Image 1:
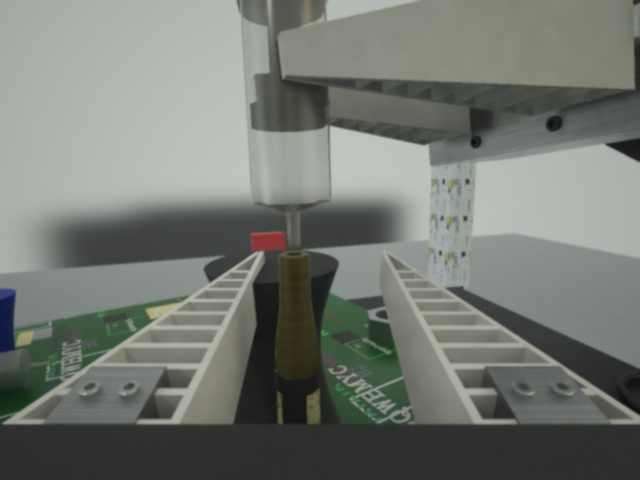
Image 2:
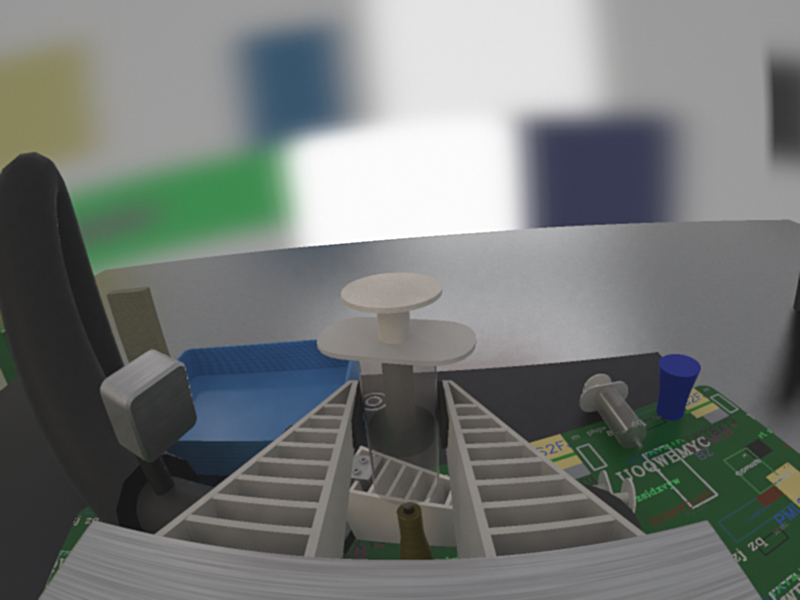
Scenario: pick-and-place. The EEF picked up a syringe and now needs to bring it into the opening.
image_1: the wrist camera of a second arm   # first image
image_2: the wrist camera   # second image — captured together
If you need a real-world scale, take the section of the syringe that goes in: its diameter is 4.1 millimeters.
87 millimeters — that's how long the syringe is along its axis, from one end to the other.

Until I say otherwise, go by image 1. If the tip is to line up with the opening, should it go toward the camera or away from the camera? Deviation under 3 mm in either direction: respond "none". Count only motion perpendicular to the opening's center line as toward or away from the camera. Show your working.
Image 1: tip at (293, 245), opening at (294, 254)
Image 2: tip at (408, 505), opening at (408, 510)
Let g be the gap along the axis, d the offset away from image 1's camera, and s the offset to the right in image 1
s ≈ -0.1 mm
In image 1 it looks 2.5 mm out along the axis: 0.98 g + 0.22 d = 2.5
In image 2 it looks 0.0 mm across the axis (right is positive): 0.92 d - 0.39 s = 0.0
Solving: g = 2.6 mm, d = 0.0 mm
=> none
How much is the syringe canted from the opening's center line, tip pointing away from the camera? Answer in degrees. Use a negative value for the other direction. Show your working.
If it were straight, the syringe would be seen about 79° from end-on
It's seen about 81° from end-on
Its top leans 81 - 79 = 2° away from the camera, so its tip points toward the camera
=> -2
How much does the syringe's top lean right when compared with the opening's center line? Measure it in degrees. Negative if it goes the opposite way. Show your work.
Tip at (293, 245)
50 mm back along its center line: (286, 70)
If it were straight, that would be at (288, 68)
The difference has a component of 2.6 px left
At about 3.6 px/mm, that's 2.6 / 3.6 = 0.7 mm
Its top leans asin(0.7 / 50) = 1° that way, so its tip points right
=> -1
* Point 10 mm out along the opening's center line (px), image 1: (293, 221)
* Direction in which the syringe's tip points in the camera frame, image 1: [0.03, 0.99, 0.15]
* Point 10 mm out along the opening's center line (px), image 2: (406, 492)
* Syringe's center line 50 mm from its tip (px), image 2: (399, 398)
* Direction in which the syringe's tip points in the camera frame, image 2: [0.06, 0.94, 0.35]
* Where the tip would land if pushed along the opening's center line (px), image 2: (409, 510)
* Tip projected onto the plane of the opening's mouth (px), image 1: (294, 254)
